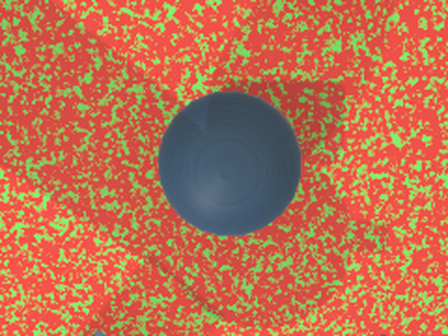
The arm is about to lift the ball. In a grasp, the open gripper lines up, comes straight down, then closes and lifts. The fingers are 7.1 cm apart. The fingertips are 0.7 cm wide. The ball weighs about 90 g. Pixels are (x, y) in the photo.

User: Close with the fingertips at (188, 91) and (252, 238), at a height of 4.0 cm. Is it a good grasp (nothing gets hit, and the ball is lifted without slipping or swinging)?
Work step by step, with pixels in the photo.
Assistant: Way in: clear.
The fingers overlap it by 2.6 cm from their tips.
Width at the pads: 6.3 cm
Once gripped, the pads press on it about 10° from head-on.
Weight: about 90 g
Center of mass: (229, 165), 0.3 cm horizontally from the middle of where it's gripped
The pads can hold that.
Answer: Yes.
